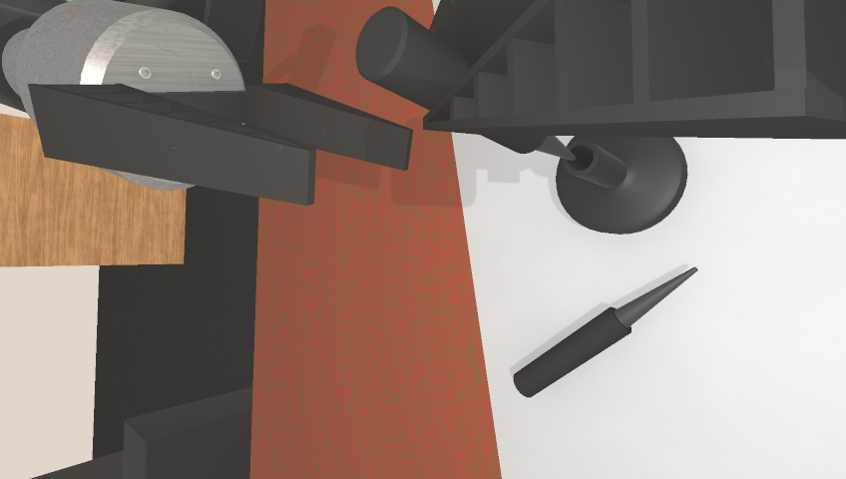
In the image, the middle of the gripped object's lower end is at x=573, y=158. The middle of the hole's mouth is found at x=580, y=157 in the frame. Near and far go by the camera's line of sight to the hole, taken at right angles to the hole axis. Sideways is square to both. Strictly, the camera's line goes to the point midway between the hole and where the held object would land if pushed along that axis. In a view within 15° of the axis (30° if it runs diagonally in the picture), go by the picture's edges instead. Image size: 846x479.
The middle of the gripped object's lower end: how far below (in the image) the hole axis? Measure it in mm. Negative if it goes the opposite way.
1.6
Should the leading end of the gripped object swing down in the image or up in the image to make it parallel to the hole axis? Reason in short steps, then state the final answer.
Leading end at x=573, y=158
50 mm back along its center line: x=523, y=129
If it were straight, that would be at x=523, y=134
The difference has a component of 5.3 px up in the image
At about 2.84 px/mm, that's 5.3 / 2.84 = 1.9 mm
Its rear end leans asin(1.9 / 50) = 2° that way, so its leading end points down in the image
So: Up
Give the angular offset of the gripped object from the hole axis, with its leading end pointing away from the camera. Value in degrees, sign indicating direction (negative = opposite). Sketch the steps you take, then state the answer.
Leading end at x=573, y=158
50 mm back along its center line: x=523, y=129
If it were straight, that would be at x=523, y=134
The difference has a component of 2.9 px away from the camera
At about 2.34 px/mm, that's 2.9 / 2.34 = 1.2 mm
Its rear end leans asin(1.2 / 50) = 1° that way, so its leading end points towards the camera
So: -1
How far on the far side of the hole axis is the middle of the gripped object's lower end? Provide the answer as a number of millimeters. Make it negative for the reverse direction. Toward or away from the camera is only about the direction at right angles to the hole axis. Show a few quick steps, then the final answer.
Leading end at x=573, y=158, hole at x=580, y=157
Gap along the axis ≈ 1.1 mm
Pushed straight in, it lands at x=574, y=158
Its miss has a component of 4.8 px away from the camera
Scale that way ≈ 2.05 px/mm
Offset = 4.8 / 2.05 = 2.3 mm
So: 2.3
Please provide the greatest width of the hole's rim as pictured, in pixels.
28 px
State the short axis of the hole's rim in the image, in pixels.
24 px
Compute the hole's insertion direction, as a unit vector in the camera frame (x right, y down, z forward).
[0.64, 0.03, 0.77]
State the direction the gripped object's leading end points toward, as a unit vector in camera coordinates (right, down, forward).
[0.64, 0.07, 0.77]
